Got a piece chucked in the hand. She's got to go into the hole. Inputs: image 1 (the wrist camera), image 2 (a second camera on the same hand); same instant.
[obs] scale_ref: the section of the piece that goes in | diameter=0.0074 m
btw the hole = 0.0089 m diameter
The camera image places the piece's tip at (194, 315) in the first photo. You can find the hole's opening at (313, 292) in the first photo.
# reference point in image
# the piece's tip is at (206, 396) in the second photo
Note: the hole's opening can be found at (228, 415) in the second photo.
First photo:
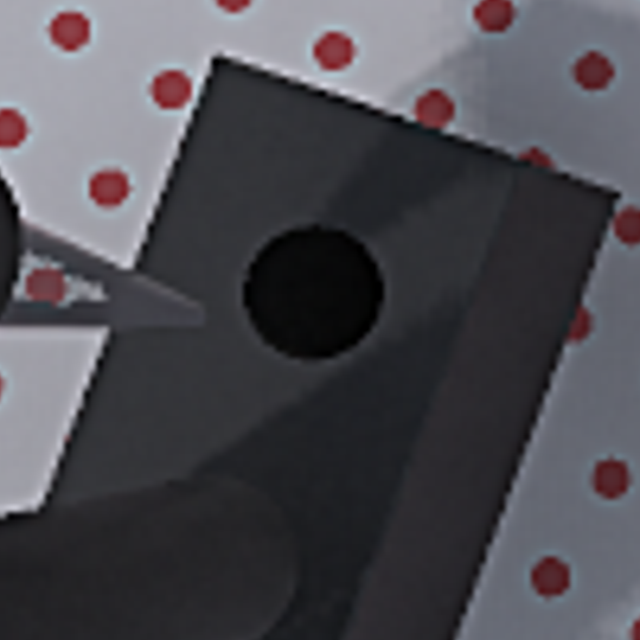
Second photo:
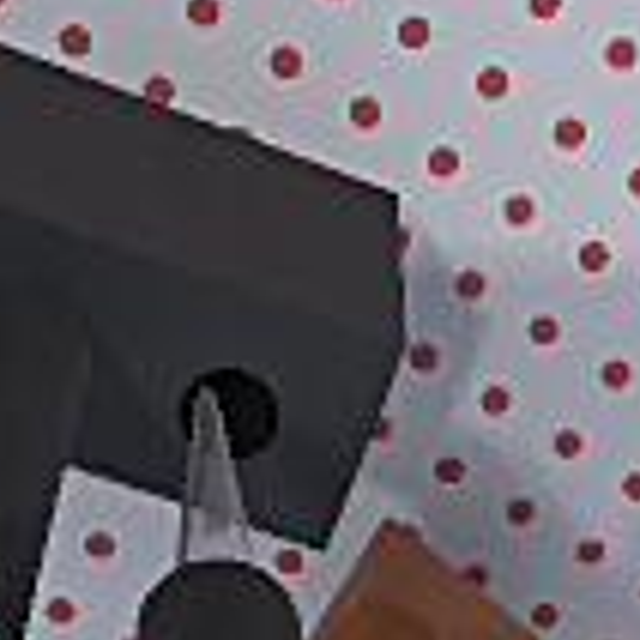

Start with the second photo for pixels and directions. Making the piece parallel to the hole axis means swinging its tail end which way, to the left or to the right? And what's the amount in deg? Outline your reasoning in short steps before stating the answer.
Tip at (206, 396)
30 mm back along its center line: (214, 541)
If it were straight, that would be at (187, 543)
The difference has a component of 25.8 px to the right
At about 13.43 px/mm, that's 25.8 / 13.43 = 1.9 mm
Its tail end leans asin(1.9 / 30) = 4° that way, so its tip points to the left
Final answer: 4° left

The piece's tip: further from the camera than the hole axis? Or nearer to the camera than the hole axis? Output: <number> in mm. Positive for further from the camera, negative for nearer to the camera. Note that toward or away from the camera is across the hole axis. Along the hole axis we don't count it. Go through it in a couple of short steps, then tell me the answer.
The second photo: tip at (206, 396), hole at (228, 415)
The first photo: tip at (194, 315), hole at (313, 292)
Let g be the gap along the axis, d the offset away from the second photo's camera, and s the offset to the right in the second photo
s ≈ -2.1 mm
In the second photo it looks -1.3 mm out along the axis: 0.37 g + 0.93 d + 0.01 s = -1.3
In the first photo it looks 6.9 mm out along the axis: 0.24 g - 0.97 d - 0.09 s = 6.9
Solving: g = 8.6 mm, d = -4.8 mm
Final answer: -4.8

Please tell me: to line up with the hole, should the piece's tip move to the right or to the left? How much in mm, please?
2.1 mm right

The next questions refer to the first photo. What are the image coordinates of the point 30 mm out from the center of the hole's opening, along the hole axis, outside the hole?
(174, 288)

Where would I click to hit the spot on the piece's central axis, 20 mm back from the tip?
(84, 291)

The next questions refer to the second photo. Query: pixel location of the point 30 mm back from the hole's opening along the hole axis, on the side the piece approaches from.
(213, 556)

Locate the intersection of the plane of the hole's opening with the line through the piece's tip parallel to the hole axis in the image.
(211, 360)

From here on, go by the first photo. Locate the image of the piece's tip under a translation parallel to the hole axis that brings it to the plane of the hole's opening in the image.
(233, 315)

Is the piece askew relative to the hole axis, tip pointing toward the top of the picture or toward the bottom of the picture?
Down

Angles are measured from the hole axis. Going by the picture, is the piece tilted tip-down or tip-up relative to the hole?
tip-down
